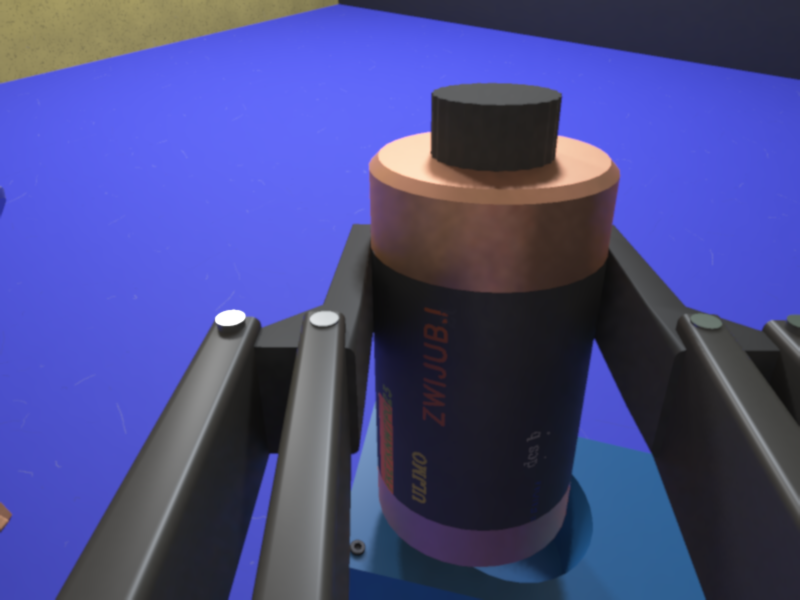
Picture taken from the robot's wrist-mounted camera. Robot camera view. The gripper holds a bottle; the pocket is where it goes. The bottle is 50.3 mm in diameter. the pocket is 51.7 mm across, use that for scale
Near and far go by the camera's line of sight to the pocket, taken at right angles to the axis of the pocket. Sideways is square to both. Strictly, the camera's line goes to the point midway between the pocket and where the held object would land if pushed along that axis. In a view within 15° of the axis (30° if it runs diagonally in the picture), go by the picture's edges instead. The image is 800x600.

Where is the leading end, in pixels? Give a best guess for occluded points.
[470, 494]

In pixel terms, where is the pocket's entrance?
[507, 498]

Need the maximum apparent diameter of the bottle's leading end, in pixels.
172

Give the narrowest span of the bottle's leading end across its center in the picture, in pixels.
126

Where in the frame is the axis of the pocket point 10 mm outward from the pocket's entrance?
[516, 477]

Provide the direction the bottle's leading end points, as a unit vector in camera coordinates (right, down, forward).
[0.01, 0.88, 0.47]

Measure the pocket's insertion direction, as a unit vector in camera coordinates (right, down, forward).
[-0.16, 0.79, 0.59]

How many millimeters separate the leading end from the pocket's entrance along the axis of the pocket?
11.8 mm

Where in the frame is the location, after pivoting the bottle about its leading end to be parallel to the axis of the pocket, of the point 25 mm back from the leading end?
[493, 433]

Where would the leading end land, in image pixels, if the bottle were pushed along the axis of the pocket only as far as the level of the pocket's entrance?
[461, 519]

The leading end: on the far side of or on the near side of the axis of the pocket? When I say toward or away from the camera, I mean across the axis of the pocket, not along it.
near side

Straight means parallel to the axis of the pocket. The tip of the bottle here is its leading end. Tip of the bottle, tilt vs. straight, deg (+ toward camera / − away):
4°

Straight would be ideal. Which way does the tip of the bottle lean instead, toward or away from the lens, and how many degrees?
Toward the lens, 4°

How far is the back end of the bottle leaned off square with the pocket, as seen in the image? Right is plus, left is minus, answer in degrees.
-12°

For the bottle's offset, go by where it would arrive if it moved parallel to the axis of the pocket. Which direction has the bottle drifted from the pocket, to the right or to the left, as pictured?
It has drifted to the left.

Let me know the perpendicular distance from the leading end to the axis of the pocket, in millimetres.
16.9
